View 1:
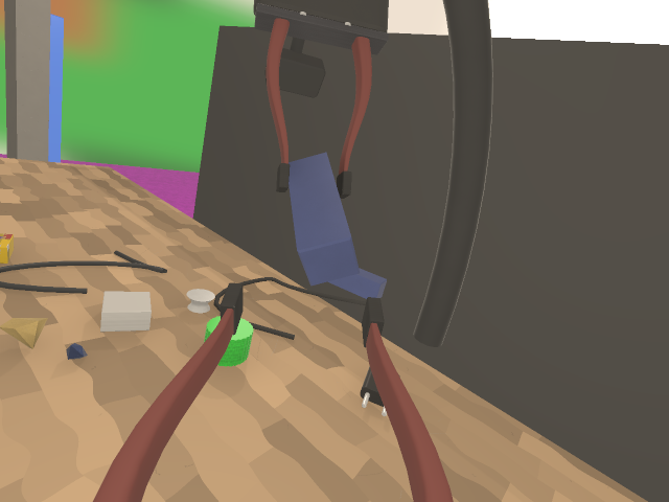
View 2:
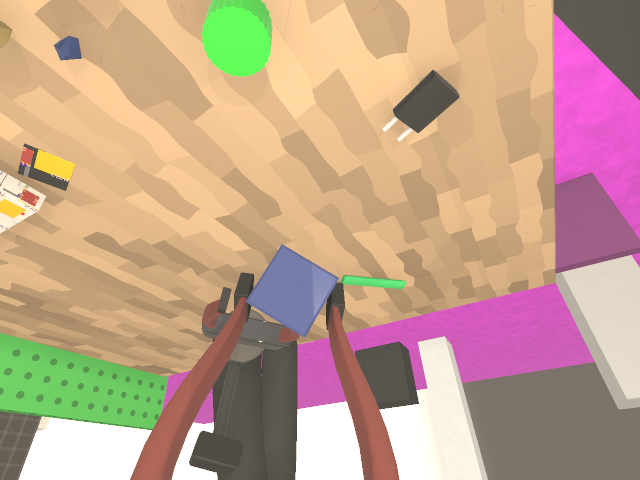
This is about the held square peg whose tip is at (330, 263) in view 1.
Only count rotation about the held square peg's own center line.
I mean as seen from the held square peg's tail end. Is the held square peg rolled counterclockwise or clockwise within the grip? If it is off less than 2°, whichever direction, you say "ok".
Clockwise
